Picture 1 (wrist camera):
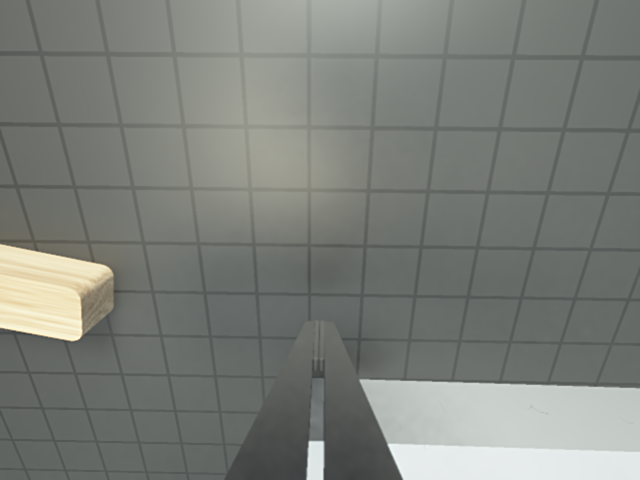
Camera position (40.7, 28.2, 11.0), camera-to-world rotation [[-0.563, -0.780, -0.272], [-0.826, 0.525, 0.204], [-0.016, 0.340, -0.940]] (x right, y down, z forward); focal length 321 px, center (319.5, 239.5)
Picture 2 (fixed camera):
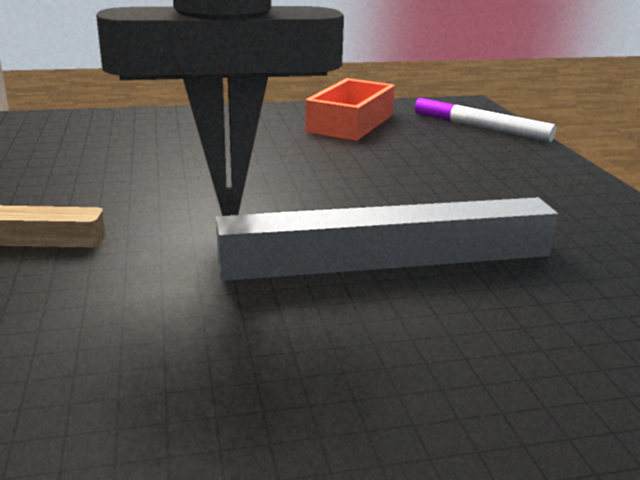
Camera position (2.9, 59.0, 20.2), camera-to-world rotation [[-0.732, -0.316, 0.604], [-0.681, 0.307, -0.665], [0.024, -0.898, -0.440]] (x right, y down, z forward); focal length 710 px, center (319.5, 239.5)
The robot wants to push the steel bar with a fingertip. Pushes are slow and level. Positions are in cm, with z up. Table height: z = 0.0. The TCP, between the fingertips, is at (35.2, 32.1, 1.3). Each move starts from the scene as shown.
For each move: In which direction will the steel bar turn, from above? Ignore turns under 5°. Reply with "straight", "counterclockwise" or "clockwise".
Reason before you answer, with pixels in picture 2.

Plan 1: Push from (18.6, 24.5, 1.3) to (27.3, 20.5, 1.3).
Center of mass: (388, 236)
Path: (521, 264) to (435, 202)
Looking along the push, its line passes 5.8 cm right of the center of mass.
Pushing on the right turns it counterclockwise.
Answer: counterclockwise

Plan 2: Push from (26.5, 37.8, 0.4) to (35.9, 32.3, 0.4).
Center of mass: (388, 236)
Path: (255, 311) to (221, 226)
Looking along the push, its line passes 9.3 cm left of the center of mass.
Pushing on the left turns it clockwise.
Answer: clockwise
